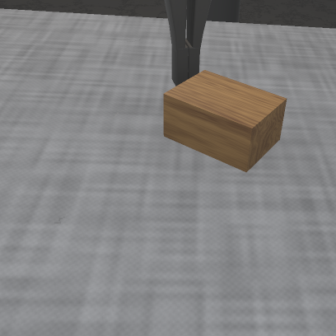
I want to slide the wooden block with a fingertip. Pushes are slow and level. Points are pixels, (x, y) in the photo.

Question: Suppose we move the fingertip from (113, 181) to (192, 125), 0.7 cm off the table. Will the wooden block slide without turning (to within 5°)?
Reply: No.
